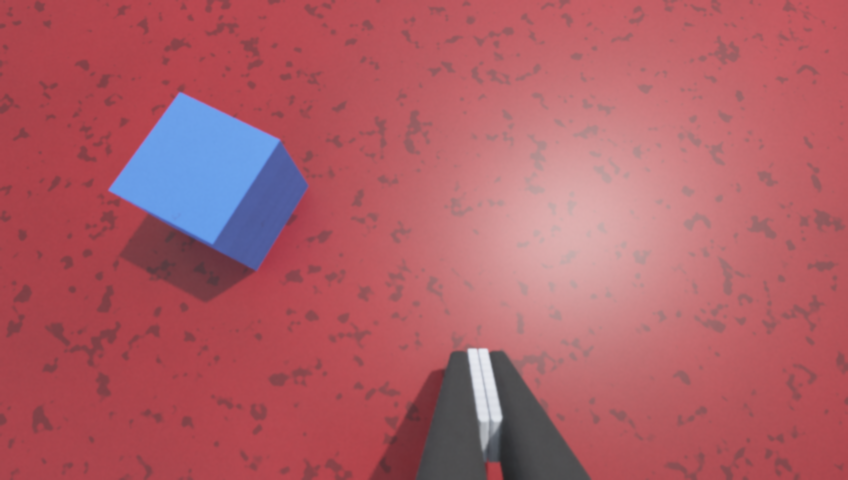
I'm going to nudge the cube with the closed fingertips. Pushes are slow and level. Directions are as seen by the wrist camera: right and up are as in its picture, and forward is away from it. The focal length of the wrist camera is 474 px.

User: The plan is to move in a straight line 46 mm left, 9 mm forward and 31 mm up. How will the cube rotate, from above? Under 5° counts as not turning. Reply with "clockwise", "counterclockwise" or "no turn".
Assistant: no turn
